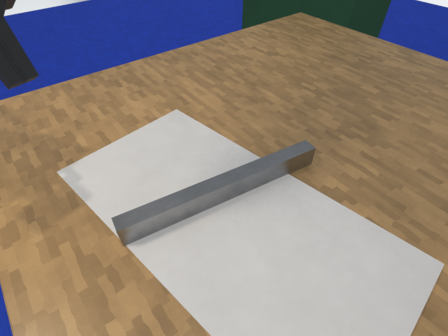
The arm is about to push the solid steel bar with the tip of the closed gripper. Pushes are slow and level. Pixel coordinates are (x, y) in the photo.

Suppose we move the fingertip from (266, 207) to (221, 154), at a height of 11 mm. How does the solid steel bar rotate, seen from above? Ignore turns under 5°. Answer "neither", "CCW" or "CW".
CCW
